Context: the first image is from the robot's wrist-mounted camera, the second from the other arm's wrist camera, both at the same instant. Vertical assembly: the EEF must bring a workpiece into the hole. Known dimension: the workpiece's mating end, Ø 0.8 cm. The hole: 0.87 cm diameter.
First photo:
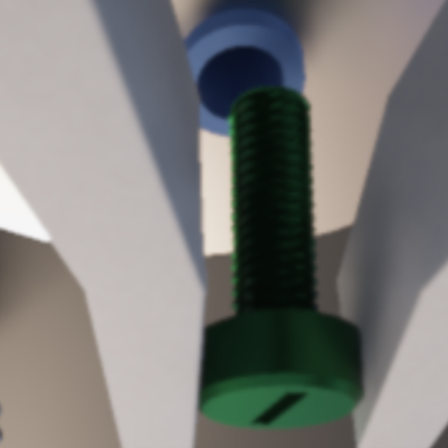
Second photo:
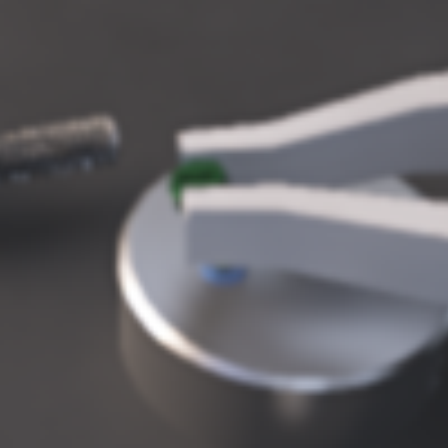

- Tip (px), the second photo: (226, 259)
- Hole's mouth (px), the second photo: (224, 261)
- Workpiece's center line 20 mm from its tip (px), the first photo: (274, 301)
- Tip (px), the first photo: (269, 108)
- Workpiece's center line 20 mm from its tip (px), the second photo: (206, 206)
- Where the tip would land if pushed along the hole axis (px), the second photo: (225, 268)
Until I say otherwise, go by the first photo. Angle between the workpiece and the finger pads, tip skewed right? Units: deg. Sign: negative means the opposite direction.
0
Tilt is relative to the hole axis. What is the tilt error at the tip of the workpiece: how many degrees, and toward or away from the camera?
18° toward the camera
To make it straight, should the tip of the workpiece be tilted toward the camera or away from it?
The tip should be tilted 18° away from the camera.
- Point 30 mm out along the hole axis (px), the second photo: (232, 177)
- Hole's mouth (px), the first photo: (240, 84)
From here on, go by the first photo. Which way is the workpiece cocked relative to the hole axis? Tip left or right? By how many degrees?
Right, 3°
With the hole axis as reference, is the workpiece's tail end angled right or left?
Left
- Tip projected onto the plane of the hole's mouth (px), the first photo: (267, 85)
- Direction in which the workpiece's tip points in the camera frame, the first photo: [0.01, -0.97, 0.23]
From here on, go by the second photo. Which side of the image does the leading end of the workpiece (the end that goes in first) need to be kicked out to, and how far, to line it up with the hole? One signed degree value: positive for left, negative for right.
18°
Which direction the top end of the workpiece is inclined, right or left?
It is inclined to the left.
